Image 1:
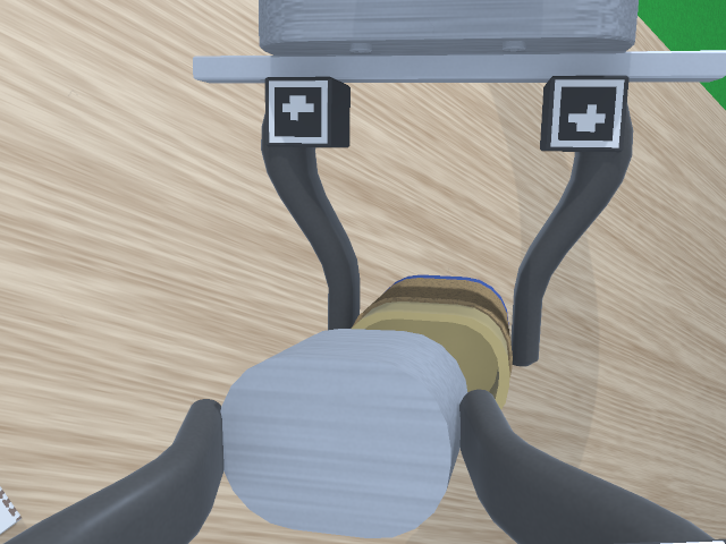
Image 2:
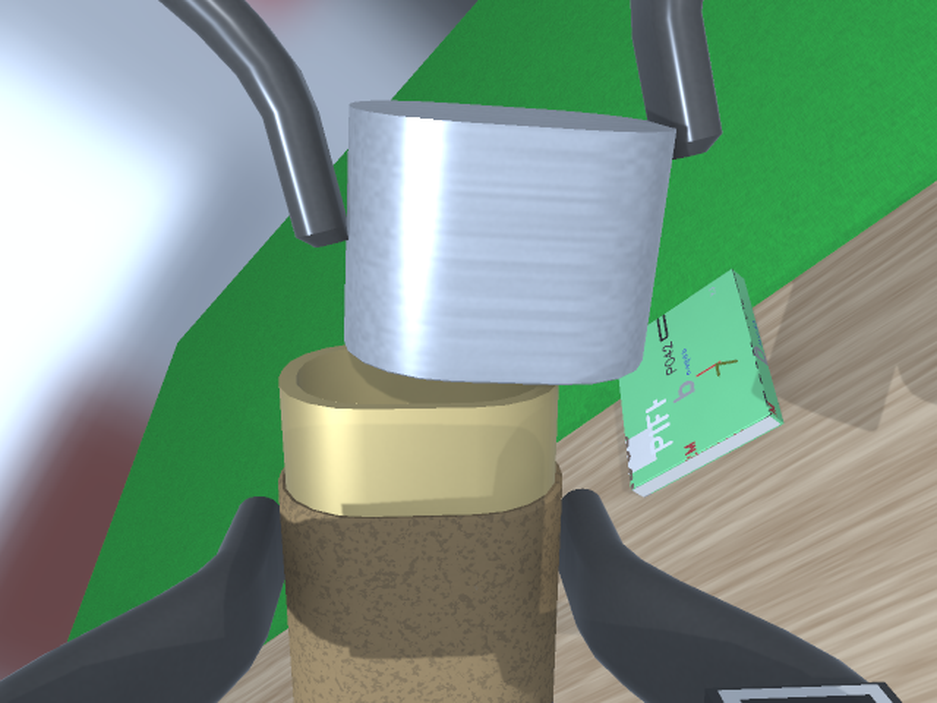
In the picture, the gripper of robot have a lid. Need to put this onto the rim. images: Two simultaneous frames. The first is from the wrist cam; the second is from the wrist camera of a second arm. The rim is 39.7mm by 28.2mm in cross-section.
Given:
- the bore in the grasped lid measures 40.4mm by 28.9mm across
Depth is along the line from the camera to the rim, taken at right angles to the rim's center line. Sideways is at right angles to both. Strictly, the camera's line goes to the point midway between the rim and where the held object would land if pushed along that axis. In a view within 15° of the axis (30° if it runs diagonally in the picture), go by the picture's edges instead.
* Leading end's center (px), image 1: (372, 399)
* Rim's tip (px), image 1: (421, 373)
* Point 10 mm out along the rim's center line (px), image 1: (416, 385)
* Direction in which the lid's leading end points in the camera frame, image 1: [0.25, -0.07, 0.97]
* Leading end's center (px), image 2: (492, 343)
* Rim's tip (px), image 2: (420, 371)
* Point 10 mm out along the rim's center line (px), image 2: (419, 304)
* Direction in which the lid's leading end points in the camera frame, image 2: [-0.07, 0.94, 0.34]
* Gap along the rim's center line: 2.1 mm
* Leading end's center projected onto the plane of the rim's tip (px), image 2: (492, 356)
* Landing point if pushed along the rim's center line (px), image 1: (373, 397)

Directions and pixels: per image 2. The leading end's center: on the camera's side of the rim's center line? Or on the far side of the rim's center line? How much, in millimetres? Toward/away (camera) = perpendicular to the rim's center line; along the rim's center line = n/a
Far side, 7.1 mm

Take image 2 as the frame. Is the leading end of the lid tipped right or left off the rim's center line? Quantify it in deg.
Left, 4°

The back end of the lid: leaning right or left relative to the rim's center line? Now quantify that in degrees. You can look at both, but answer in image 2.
Right, 4°

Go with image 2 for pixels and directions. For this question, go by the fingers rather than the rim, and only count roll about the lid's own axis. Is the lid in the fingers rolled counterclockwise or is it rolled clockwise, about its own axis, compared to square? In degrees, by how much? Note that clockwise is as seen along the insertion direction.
Clockwise, 1°

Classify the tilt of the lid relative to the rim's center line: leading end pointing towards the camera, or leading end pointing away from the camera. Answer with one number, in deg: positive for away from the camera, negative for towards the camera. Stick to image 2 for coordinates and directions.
2

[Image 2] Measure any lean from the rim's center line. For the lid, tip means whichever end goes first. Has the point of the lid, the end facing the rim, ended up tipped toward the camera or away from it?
Away from it

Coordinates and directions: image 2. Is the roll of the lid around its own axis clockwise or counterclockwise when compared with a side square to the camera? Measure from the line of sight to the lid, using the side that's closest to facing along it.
Counterclockwise

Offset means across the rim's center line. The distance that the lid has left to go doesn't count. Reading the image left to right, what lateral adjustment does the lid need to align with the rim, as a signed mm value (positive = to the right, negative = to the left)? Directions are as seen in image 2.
-10.7 mm

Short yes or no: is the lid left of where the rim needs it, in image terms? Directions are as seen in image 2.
No

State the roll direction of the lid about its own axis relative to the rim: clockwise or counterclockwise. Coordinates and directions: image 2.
Counterclockwise

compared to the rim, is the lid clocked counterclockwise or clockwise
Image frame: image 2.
counterclockwise
